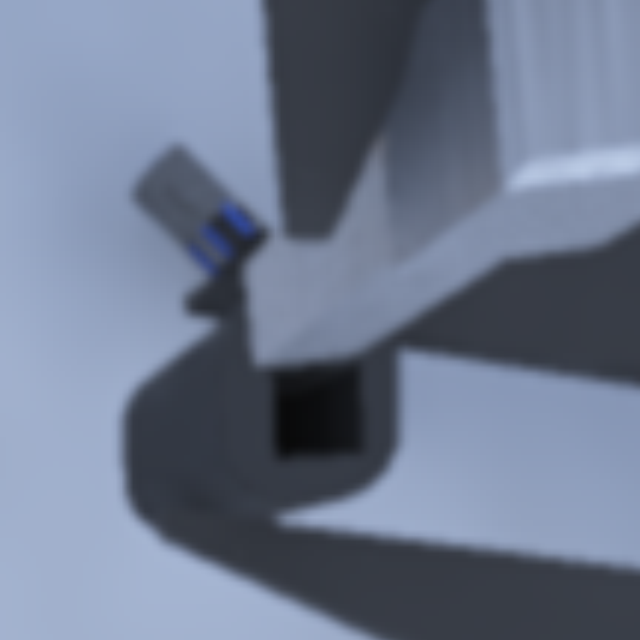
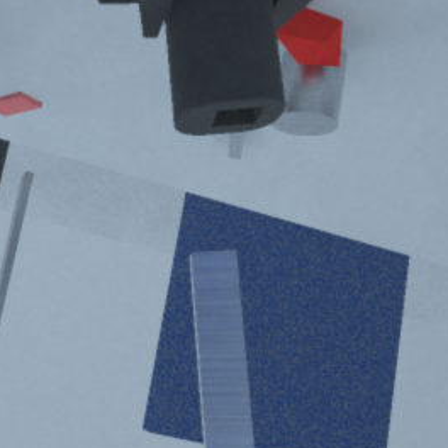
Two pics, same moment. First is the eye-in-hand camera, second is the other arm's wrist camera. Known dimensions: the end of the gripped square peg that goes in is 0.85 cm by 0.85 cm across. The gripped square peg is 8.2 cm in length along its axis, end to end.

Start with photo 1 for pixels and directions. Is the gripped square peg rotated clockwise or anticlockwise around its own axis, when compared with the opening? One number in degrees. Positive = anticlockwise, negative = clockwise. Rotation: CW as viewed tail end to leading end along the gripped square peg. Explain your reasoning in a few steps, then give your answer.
Across its leading end, its midline runs from (295, 258) to (305, 360)
Matched to the opening, that would run from (298, 258) to (302, 360)
So it's rolled about 3° anticlockwise
Final answer: +3

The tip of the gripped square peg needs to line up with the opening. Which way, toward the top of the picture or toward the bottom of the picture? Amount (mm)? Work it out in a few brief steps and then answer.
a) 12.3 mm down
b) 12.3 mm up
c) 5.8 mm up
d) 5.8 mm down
Leading end at (300, 309), opening at (317, 411)
Gap along the axis ≈ 25.9 mm
Pushed straight in, it lands at (239, 350)
Its miss has a component of 61.5 px toward the top of the picture
Scale that way ≈ 10.6 px/mm
Offset = 61.5 / 10.6 = 5.8 mm
Final answer: d

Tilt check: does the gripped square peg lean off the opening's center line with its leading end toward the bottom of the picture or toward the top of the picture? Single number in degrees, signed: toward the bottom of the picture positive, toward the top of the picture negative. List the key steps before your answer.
Leading end at (300, 309)
50 mm back along its center line: (452, 184)
If it were straight, that would be at (482, 187)
The difference has a component of 3.8 px toward the top of the picture
At about 16.61 px/mm, that's 3.8 / 16.61 = 0.2 mm
Its tail end leans asin(0.2 / 50) = 0° that way
Final answer: 0

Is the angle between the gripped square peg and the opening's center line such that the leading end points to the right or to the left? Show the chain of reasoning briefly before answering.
Leading end at (300, 309)
50 mm back along its center line: (452, 184)
If it were straight, that would be at (482, 187)
The difference has a component of 30.3 px to the left
At about 16.19 px/mm, that's 30.3 / 16.19 = 1.9 mm
Its tail end leans asin(1.9 / 50) = 2° that way, so its leading end points to the right
Final answer: right

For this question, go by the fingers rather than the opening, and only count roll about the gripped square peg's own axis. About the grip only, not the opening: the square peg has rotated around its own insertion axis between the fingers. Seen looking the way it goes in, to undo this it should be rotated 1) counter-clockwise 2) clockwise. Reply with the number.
2

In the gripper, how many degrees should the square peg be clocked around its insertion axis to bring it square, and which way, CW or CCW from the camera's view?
7° CW

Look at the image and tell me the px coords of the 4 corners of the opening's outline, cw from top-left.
(270, 368), (361, 362), (364, 453), (274, 460)

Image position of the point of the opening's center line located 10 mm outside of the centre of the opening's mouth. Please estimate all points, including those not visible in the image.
(343, 399)

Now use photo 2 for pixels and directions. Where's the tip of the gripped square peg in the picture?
(211, 253)

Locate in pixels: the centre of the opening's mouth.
(237, 117)

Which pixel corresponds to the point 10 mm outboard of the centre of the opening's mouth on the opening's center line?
(242, 165)

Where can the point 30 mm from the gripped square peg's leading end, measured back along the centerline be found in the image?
(224, 407)

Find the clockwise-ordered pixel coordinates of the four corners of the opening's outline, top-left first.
(217, 110), (264, 106), (255, 123), (211, 127)

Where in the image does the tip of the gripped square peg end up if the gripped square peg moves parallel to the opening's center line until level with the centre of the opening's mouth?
(200, 132)
